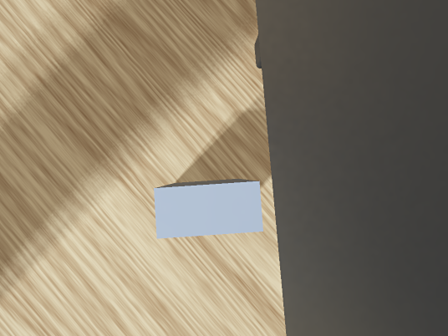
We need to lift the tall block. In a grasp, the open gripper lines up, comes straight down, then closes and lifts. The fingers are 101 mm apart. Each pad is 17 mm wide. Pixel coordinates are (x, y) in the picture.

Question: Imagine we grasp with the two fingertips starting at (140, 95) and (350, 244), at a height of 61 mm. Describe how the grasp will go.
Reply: It slips out as the fingers close.
